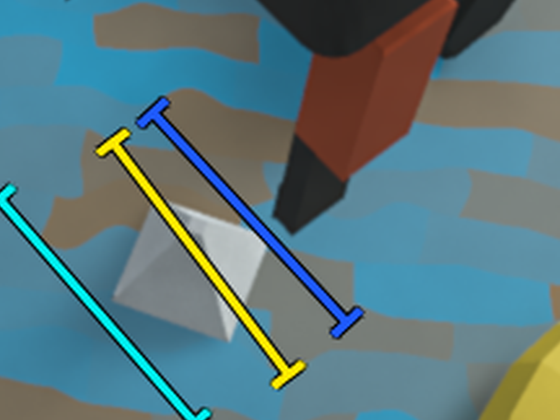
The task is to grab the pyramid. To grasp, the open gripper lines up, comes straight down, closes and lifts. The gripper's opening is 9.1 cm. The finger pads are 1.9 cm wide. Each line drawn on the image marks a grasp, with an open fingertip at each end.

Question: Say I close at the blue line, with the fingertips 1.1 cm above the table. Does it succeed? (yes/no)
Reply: no
